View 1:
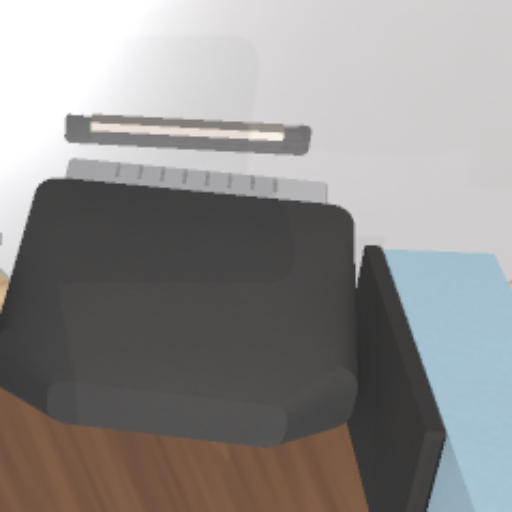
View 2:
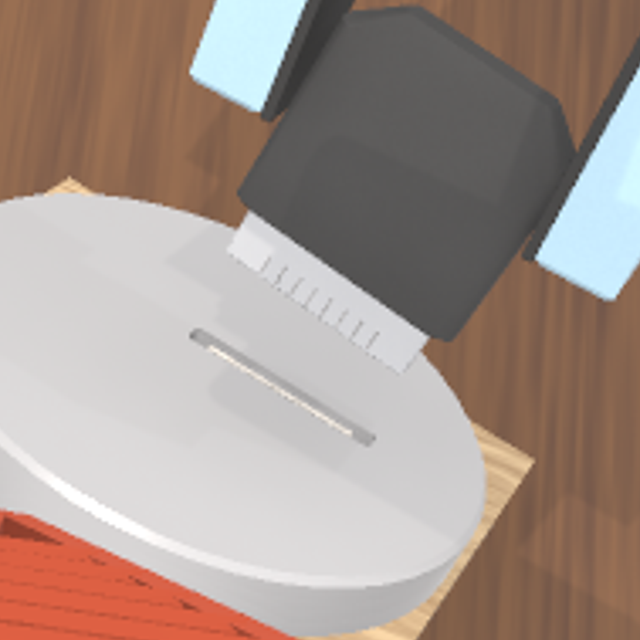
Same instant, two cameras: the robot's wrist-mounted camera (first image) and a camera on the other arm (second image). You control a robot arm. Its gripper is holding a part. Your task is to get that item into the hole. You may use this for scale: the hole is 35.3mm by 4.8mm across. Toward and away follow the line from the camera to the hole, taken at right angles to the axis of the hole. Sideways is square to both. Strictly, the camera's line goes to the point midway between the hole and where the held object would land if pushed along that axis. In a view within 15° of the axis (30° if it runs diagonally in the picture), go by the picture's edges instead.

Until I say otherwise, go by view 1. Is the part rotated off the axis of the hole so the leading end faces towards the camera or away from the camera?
towards
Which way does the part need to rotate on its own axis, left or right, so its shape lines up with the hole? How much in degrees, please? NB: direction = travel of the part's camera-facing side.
0°
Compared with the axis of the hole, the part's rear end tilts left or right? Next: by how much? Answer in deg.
5° left
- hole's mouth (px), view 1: [186, 134]
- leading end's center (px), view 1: [195, 182]
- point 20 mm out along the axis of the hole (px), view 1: [188, 202]
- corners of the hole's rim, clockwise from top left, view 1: [65, 112], [312, 125], [307, 155], [64, 142]
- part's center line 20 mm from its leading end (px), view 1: [184, 268]
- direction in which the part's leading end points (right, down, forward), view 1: [0.18, -0.67, 0.73]
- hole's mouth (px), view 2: [281, 386]
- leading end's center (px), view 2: [315, 309]
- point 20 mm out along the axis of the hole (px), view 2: [333, 289]
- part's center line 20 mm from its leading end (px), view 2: [382, 209]
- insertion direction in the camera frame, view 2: [-0.32, 0.71, 0.63]
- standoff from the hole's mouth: 0.0156 m
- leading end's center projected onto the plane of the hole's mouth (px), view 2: [275, 385]
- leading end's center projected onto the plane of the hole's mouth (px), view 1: [193, 130]
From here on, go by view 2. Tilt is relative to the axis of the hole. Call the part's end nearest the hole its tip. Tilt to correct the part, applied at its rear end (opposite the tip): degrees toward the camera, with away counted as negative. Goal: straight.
4°
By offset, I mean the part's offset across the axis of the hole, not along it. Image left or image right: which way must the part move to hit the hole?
Image right
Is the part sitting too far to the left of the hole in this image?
Yes
